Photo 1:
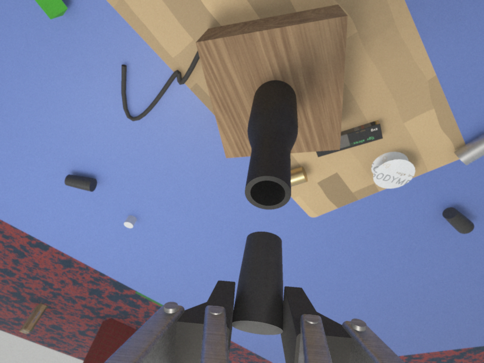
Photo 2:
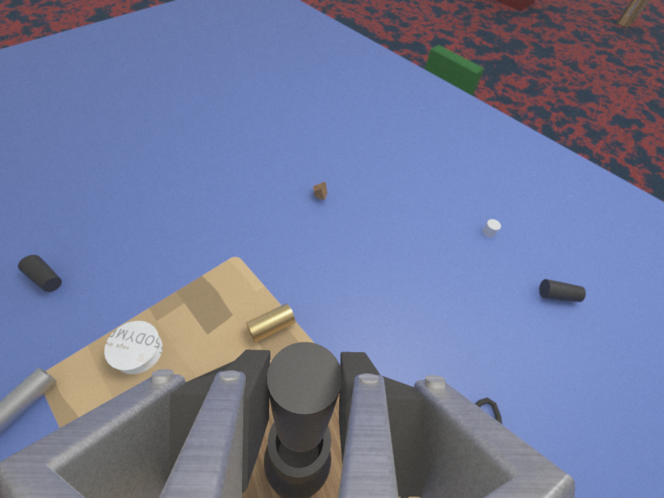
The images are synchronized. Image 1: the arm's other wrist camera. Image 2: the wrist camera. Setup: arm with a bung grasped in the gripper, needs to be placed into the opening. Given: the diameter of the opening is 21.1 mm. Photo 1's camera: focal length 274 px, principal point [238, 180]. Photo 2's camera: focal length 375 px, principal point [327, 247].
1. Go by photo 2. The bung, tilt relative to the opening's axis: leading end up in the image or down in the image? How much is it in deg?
Down, 9 degrees
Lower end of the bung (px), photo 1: [264, 240]
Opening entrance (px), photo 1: [267, 193]
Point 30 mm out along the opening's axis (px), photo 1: [264, 233]
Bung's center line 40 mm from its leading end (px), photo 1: [256, 326]
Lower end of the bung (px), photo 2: [301, 425]
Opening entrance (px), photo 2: [299, 440]
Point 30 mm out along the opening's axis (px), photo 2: [300, 428]
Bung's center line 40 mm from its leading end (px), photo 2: [304, 376]
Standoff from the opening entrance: 35 mm
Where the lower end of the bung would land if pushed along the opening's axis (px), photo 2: [299, 439]
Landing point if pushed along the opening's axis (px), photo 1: [267, 194]
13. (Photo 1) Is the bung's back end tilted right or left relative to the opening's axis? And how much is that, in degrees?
0 degrees
